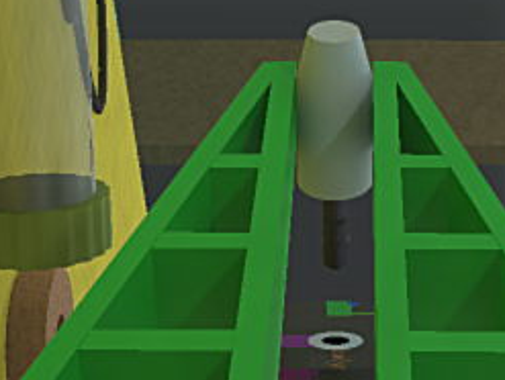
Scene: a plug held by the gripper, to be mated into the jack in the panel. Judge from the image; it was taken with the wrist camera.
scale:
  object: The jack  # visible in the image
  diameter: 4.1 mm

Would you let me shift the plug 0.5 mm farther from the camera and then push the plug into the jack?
Not yet. Tilt the plug's back end 20 degrees farther from the camera, pivoting on its tip. Then make that move, and guide it straight in.
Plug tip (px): (335, 264)
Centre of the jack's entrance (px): (335, 340)
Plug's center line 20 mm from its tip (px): (334, 142)
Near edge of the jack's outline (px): (335, 345)
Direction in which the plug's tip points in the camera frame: [0.01, 0.86, 0.51]
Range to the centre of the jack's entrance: 19.4 cm
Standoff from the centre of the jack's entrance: 11.5 mm
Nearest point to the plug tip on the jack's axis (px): (335, 263)
